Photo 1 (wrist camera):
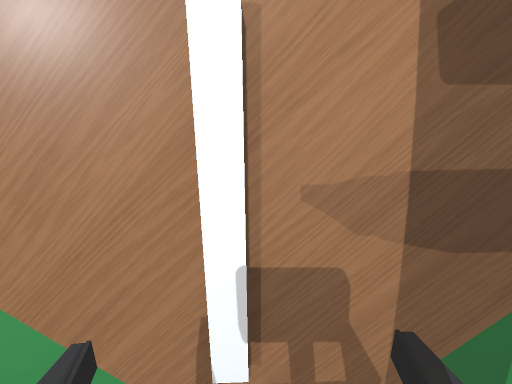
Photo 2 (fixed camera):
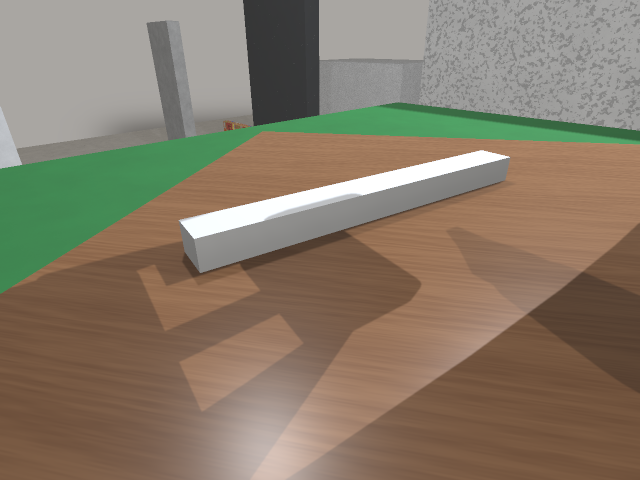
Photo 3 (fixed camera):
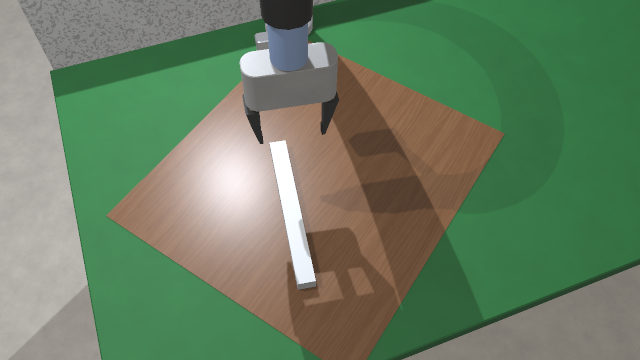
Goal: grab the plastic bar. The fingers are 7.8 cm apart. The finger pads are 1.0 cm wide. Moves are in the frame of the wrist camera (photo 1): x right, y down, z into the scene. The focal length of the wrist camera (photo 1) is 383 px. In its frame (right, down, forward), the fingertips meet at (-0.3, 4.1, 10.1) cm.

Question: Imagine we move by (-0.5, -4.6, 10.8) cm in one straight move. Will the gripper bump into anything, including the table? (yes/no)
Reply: no

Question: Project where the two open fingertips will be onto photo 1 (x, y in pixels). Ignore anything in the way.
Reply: (169, 183) and (313, 180)

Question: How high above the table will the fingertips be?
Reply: 2.2 cm

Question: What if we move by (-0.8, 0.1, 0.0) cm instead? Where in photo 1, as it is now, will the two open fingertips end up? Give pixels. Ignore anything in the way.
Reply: (63, 357) and (362, 346)

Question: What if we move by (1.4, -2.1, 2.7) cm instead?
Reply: (173, 254) and (406, 247)
